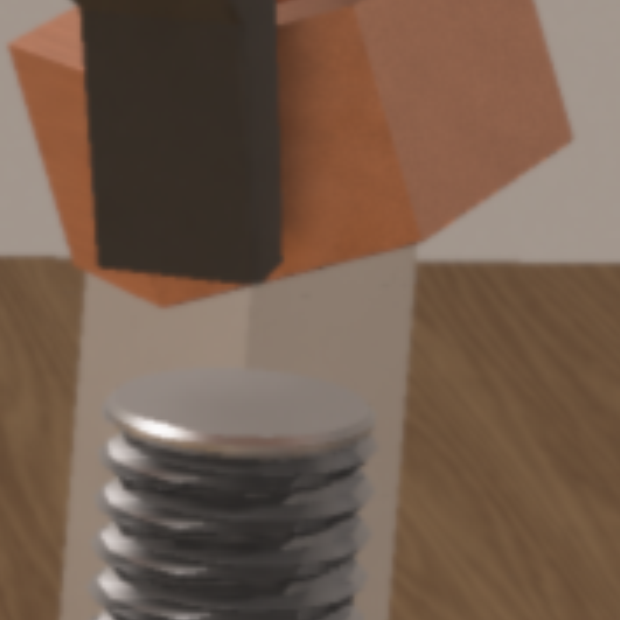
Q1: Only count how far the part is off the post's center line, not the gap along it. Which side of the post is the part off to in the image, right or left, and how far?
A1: Right, 6 mm

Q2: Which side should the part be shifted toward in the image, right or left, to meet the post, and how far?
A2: Left, 6 mm

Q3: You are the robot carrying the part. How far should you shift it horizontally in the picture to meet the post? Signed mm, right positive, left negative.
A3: -6 mm

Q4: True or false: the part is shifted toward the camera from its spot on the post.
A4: True

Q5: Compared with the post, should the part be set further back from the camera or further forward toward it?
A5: Further back

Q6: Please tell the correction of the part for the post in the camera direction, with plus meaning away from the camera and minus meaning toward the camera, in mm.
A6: +2 mm

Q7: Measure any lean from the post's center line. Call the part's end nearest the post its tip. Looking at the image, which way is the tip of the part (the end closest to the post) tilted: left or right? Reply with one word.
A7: right

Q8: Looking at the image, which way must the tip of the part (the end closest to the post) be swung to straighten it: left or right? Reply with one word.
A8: left

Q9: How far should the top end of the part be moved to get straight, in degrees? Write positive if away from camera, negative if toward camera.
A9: +3°

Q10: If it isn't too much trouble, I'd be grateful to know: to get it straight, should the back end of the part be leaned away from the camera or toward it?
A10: Away

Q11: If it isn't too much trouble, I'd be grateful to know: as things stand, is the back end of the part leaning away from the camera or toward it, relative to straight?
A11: Toward
